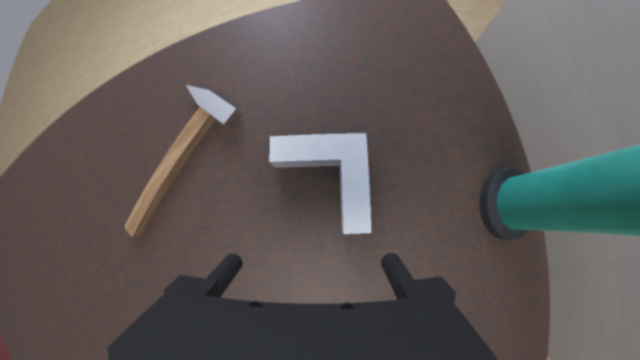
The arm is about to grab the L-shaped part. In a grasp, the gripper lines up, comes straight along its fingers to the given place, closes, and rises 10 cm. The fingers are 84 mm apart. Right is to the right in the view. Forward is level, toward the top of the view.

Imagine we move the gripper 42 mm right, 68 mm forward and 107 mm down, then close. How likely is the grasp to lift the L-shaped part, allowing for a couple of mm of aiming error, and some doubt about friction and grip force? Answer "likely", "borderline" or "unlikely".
likely

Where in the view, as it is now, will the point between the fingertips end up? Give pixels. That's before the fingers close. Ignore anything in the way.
(358, 178)

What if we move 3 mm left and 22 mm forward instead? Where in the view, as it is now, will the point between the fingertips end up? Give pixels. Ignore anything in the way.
(305, 227)

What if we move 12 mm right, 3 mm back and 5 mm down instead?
(330, 267)
